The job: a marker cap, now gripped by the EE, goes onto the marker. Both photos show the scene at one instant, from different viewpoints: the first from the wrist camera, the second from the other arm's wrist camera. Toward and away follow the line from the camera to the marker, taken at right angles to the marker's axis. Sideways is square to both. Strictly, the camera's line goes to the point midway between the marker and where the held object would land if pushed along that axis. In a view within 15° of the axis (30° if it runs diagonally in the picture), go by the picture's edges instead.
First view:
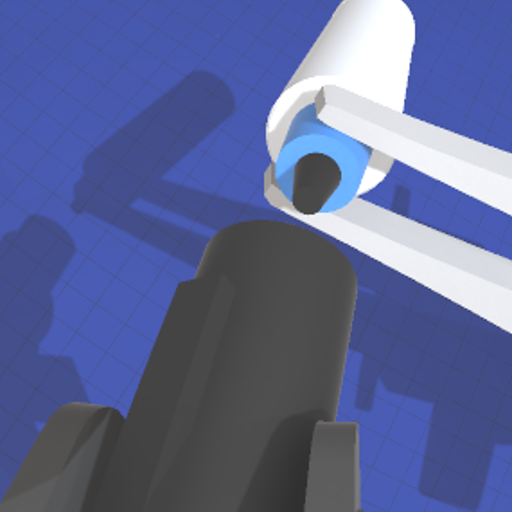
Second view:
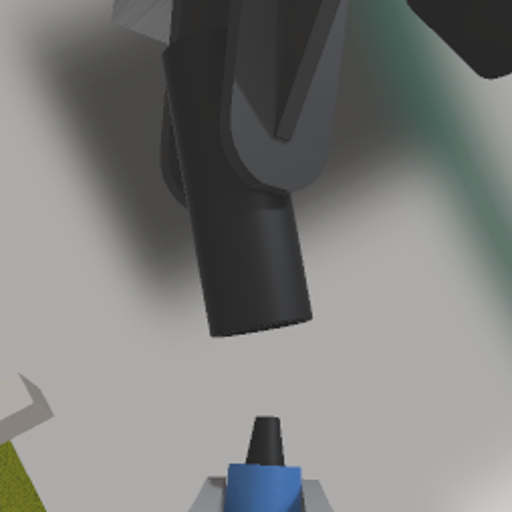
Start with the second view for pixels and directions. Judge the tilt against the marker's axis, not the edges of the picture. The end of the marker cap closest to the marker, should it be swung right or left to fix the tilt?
It should be swung left.

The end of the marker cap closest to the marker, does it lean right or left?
It leans right.

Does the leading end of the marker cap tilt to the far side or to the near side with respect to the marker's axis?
far side

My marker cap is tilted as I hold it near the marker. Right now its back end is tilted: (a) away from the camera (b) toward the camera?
b

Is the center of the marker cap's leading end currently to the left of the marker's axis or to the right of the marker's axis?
left

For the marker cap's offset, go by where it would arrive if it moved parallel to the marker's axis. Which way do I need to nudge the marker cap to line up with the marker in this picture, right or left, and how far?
Right, 1.8 mm
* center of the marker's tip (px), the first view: (307, 201)
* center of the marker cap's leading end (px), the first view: (279, 275)
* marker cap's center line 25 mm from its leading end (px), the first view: (228, 464)
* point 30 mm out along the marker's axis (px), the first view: (254, 340)
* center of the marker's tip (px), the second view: (267, 416)
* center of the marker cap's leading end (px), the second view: (261, 329)
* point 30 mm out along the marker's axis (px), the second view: (276, 250)
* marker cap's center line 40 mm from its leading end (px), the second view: (222, 106)
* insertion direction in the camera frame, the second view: [-0.06, 0.99, -0.12]
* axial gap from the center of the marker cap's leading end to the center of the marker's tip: 15.5 mm
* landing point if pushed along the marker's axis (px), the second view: (257, 416)
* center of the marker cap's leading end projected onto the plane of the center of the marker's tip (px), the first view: (303, 212)
